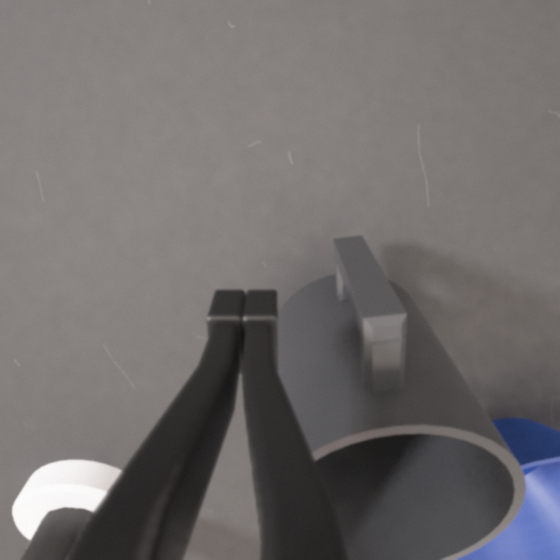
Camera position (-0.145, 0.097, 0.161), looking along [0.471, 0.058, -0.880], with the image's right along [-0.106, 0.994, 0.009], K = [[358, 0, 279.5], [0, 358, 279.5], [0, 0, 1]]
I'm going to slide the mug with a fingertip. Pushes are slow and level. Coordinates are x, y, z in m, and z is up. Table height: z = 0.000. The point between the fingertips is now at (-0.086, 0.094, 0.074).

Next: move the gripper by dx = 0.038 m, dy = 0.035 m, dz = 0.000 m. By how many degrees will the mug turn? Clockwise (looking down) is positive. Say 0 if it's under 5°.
0

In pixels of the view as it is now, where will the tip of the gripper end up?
(342, 415)
